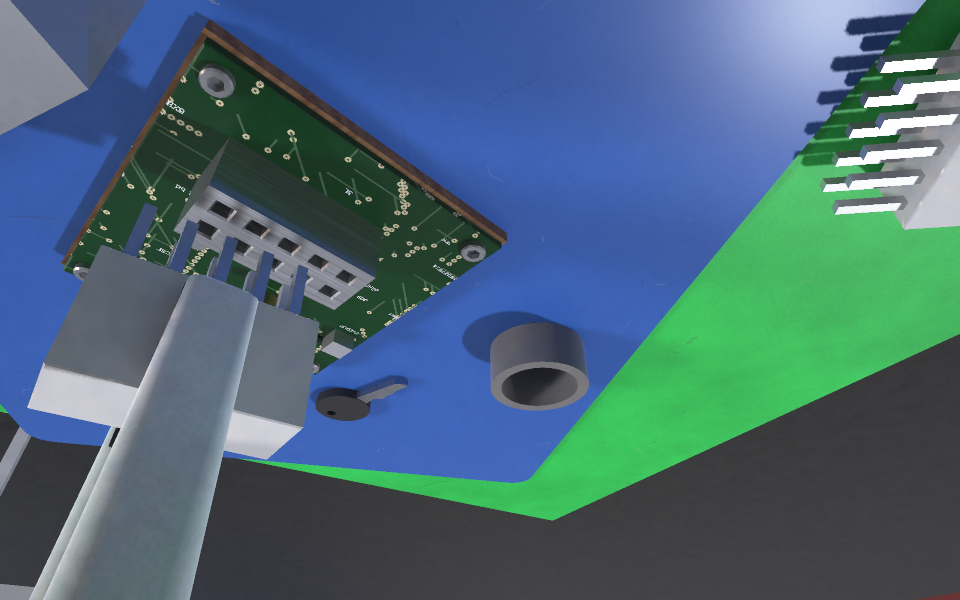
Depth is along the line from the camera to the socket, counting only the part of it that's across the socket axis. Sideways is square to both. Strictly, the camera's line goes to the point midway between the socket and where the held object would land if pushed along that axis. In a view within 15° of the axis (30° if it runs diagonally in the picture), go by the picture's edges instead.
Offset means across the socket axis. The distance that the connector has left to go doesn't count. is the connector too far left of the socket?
yes
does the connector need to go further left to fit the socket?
no
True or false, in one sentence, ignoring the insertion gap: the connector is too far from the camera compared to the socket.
False, it is not too far from the camera.
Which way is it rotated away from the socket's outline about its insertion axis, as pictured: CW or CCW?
CCW
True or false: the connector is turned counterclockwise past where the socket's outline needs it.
True
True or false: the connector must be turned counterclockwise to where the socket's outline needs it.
False
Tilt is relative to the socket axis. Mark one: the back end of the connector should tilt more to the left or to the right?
left
